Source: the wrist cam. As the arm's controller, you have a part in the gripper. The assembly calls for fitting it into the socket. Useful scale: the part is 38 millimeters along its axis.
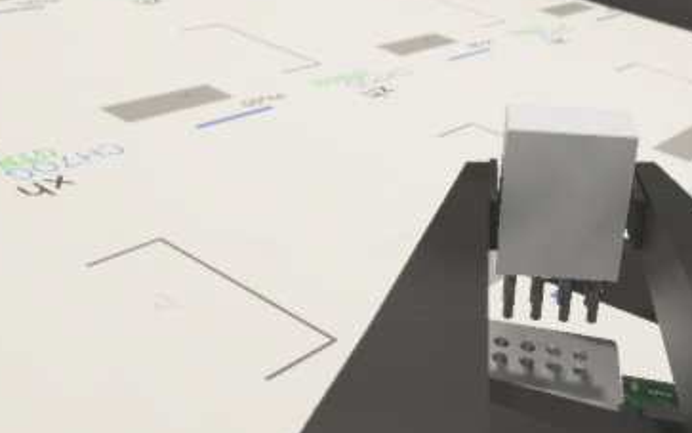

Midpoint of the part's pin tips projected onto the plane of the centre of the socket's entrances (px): (539, 355)
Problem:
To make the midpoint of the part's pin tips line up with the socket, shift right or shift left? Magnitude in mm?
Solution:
0.4 mm right
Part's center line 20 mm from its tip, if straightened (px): (568, 213)
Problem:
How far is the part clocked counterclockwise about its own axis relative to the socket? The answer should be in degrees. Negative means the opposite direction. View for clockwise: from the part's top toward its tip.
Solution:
4
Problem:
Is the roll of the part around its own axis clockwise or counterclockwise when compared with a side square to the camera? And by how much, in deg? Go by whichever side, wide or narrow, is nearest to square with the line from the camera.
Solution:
7 degrees counterclockwise
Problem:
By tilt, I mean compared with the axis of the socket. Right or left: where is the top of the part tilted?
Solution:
left
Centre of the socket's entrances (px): (541, 356)
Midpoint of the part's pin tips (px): (548, 310)
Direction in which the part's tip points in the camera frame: [-0.07, 0.89, 0.45]
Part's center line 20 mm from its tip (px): (559, 215)
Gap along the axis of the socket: 10.1 mm
